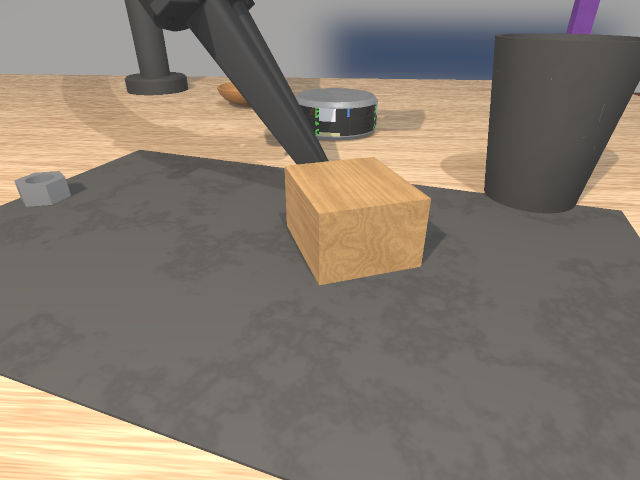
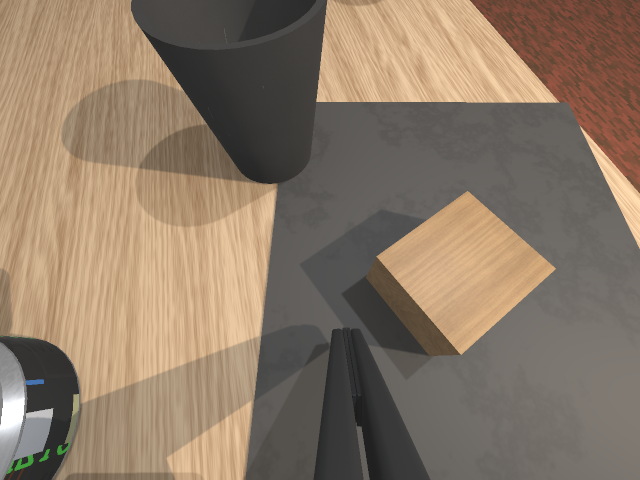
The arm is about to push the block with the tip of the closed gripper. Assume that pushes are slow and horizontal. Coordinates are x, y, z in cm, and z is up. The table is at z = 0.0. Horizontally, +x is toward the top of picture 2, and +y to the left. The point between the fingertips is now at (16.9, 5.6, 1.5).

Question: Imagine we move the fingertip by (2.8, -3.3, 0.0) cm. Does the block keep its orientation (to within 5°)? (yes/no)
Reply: no
